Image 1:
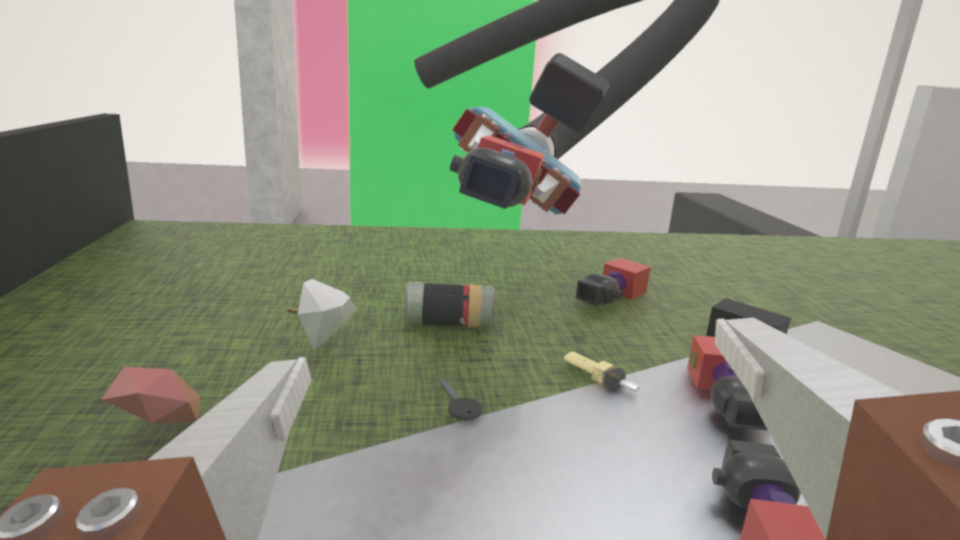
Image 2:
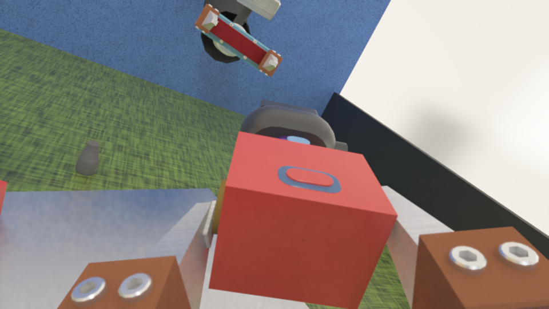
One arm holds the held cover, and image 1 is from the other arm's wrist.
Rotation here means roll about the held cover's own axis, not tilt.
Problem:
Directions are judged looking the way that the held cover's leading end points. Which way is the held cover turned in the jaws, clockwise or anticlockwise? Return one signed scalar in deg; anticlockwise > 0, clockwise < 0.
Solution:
-17.5
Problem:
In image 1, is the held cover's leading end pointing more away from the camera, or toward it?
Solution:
Toward
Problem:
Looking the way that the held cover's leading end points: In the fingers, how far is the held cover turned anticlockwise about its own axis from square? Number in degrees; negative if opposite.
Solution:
-17.5
